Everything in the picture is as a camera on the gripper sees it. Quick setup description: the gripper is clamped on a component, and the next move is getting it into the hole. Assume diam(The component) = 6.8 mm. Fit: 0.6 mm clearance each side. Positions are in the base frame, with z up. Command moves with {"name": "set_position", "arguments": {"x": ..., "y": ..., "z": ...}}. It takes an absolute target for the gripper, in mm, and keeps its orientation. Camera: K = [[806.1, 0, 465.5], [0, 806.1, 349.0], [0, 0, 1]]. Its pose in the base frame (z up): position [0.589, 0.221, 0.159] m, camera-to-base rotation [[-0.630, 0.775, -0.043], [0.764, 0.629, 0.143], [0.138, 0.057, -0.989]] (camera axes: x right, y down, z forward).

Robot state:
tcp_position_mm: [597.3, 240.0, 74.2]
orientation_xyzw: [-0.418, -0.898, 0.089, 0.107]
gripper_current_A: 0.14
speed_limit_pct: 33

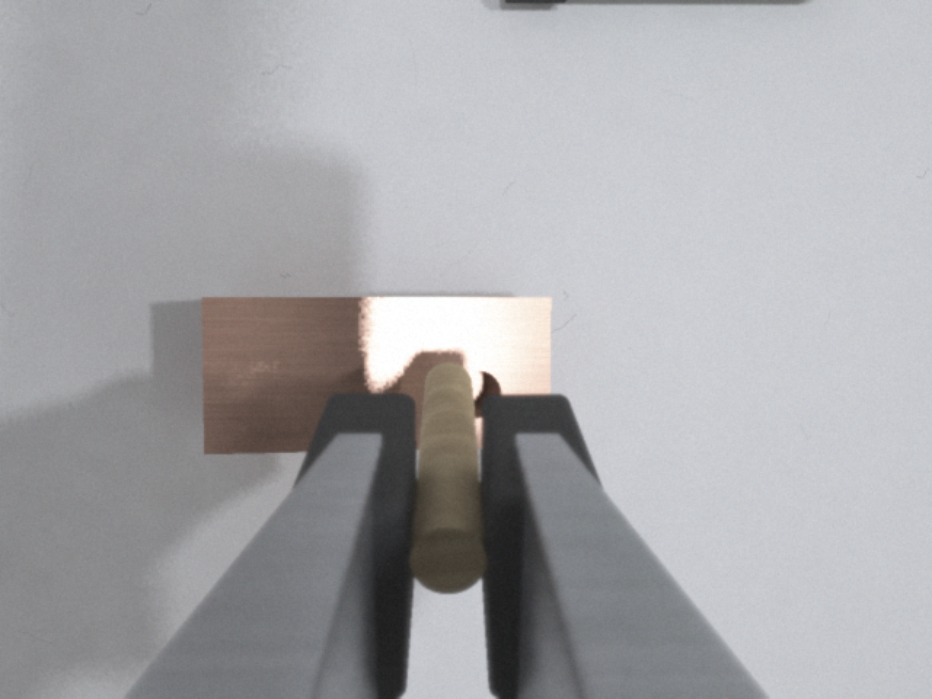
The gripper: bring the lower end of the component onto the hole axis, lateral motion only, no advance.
{"name": "set_position", "arguments": {"x": 595.5, "y": 247.7, "z": 74.2}}

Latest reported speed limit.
33%
